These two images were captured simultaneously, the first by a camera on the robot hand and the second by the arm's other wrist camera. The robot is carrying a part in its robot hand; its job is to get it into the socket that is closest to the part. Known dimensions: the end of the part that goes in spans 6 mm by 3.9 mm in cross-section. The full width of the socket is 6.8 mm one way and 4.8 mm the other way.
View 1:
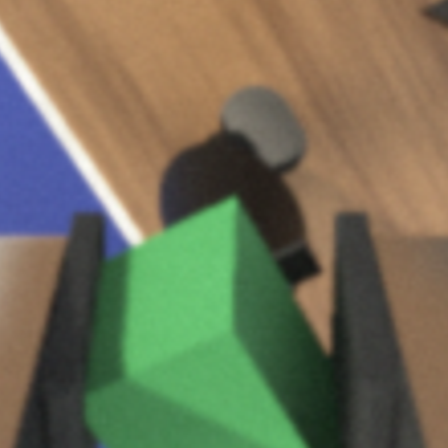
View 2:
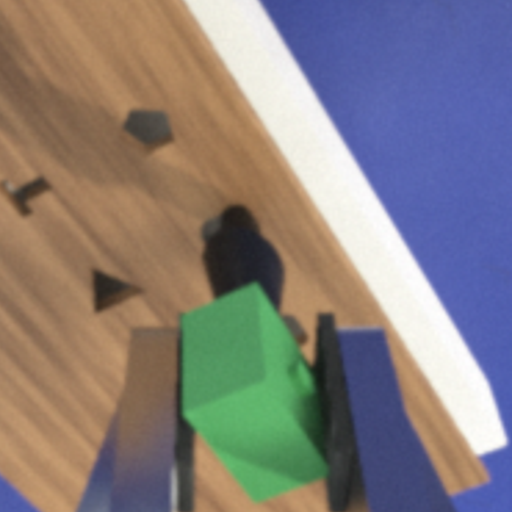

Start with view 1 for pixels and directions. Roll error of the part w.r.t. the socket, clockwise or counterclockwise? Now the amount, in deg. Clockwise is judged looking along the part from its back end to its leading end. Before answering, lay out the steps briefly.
Across its leading end, its midline runs from (209, 179) to (261, 154)
Matched to the socket, that would run from (210, 180) to (261, 153)
So it's rolled about 2° clockwise
Answer: clockwise, 2°
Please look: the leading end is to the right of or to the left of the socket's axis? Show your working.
Leading end at (235, 167), socket at (263, 132)
Gap along the axis ≈ 0.2 mm
Pushed straight in, it lands at (235, 166)
Its miss has a component of 28.7 px left
Scale that way ≈ 15.04 px/mm
Offset = 28.7 / 15.04 = 1.9 mm
Answer: left
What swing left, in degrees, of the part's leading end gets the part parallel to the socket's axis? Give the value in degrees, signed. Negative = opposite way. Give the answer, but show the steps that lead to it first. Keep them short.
Leading end at (235, 167)
30 mm back along its center line: (226, 420)
If it were straight, that would be at (235, 410)
The difference has a component of 8.9 px left
At about 20.01 px/mm, that's 8.9 / 20.01 = 0.4 mm
Its back end leans asin(0.4 / 30) = 1° that way, so its leading end points right
Answer: +1
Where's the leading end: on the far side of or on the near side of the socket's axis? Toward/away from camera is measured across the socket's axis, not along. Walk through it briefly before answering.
View 1: leading end at (235, 167), socket at (263, 132)
View 2: leading end at (240, 222), socket at (224, 238)
Let g be the gap along the axis, d the offset away from view 1's camera, and s the offset to the right in view 1
s ≈ -1.9 mm
In view 1 it looks 2.2 mm out along the axis: 0.38 g + 0.92 d + 0.02 s = 2.2
In view 2 it looks -1.7 mm out along the axis: 0.61 g - 0.79 d - 0.02 s = -1.7
Solving: g = 0.2 mm, d = 2.4 mm
Answer: far side
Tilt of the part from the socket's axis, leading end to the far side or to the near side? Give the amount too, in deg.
near side, 1°
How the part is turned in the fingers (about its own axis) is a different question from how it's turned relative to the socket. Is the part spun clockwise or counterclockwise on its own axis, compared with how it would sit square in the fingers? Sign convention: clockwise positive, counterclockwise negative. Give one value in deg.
-29
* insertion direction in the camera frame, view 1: [0.01, -0.49, 0.87]
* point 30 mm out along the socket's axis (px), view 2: (232, 426)
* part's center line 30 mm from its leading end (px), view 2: (256, 406)
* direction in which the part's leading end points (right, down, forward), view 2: [-0.02, -0.57, 0.82]
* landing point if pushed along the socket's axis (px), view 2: (240, 221)
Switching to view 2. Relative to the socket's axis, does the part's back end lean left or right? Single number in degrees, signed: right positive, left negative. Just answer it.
+1
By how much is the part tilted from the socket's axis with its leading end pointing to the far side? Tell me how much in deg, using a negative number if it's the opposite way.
+1
